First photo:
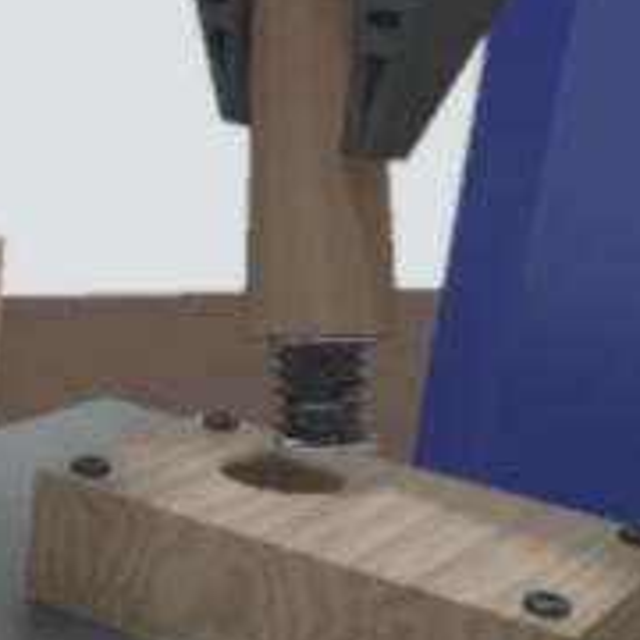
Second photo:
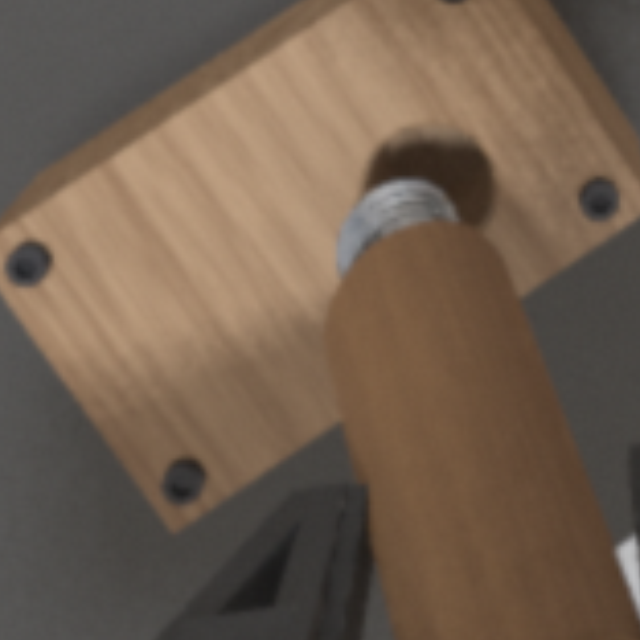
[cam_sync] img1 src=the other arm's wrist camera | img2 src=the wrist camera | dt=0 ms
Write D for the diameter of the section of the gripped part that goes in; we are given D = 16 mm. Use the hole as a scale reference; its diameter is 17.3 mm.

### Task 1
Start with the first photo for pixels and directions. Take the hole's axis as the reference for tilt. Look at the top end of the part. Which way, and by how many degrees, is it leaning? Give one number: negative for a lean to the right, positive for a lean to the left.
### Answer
+9°
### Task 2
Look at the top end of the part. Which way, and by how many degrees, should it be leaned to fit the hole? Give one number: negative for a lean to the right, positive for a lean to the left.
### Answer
-9°
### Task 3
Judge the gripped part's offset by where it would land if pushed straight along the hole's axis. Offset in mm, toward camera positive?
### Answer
1.4 mm
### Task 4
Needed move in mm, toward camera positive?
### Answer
-1.4 mm
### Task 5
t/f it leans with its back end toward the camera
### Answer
false
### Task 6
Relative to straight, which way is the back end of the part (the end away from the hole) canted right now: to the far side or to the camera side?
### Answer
Far side
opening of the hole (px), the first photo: [280, 473]
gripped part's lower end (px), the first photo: [321, 452]
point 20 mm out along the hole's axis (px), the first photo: [301, 337]
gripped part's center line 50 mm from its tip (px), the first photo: [317, 92]
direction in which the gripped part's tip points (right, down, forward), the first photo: [0.02, 1.00, 0.08]
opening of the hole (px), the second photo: [429, 190]
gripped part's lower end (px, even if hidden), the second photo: [396, 238]
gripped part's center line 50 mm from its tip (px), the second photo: [499, 565]
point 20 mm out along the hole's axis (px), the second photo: [413, 286]
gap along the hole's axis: 4.3 mm
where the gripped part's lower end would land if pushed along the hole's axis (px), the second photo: [400, 218]
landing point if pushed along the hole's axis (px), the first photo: [316, 481]
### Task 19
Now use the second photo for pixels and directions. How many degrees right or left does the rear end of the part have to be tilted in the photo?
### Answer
16° left.
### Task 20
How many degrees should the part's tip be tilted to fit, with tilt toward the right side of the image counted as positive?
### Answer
16°
